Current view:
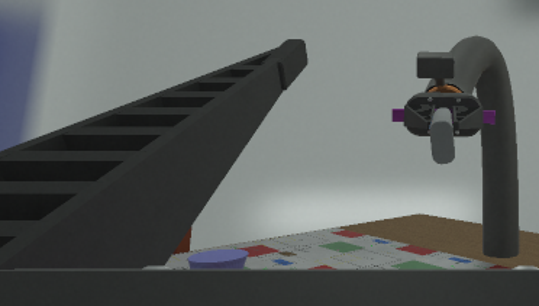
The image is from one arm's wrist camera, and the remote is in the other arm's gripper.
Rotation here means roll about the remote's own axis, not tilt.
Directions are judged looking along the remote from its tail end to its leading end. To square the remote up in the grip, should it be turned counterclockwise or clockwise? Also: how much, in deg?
7 deg counterclockwise
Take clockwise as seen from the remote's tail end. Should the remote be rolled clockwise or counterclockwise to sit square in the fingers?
Counterclockwise
